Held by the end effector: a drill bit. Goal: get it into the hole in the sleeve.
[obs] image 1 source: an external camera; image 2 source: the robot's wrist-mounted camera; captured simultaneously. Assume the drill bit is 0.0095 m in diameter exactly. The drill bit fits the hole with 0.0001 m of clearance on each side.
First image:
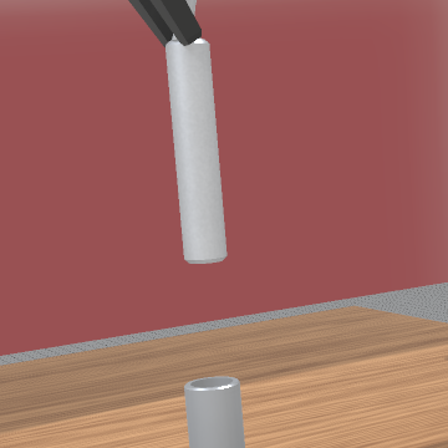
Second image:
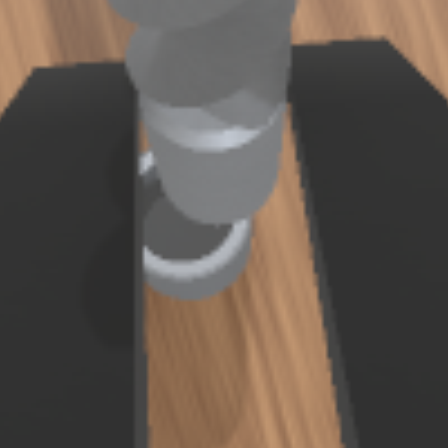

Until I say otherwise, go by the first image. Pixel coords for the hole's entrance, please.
(211, 382)

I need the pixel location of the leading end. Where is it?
(206, 261)

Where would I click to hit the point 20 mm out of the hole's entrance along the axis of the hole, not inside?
(204, 296)

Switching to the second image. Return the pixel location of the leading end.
(218, 166)

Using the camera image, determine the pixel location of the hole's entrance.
(182, 209)

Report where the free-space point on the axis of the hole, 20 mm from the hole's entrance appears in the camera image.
(176, 184)

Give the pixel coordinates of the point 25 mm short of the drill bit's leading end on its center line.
(215, 123)

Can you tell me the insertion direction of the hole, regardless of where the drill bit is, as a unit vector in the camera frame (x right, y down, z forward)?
[-0.05, 0.17, 0.98]

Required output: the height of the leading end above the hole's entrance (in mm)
28.2

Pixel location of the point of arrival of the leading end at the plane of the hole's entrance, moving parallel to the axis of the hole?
(222, 203)

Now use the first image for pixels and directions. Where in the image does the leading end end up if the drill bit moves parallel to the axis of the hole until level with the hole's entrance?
(216, 385)

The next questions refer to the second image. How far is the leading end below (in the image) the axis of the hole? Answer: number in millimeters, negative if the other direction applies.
-0.5

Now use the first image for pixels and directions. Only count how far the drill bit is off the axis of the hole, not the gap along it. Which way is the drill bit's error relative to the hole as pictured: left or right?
Right

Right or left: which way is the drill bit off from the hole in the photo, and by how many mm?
Right, 1.0 mm

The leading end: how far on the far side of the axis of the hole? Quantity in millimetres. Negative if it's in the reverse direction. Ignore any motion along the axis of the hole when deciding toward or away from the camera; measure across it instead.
-3.5

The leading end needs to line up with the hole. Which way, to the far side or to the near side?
Far side

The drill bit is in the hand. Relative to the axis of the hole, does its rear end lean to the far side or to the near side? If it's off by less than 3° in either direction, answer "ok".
ok

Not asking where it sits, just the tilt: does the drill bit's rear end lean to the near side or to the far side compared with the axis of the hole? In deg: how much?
0.0°
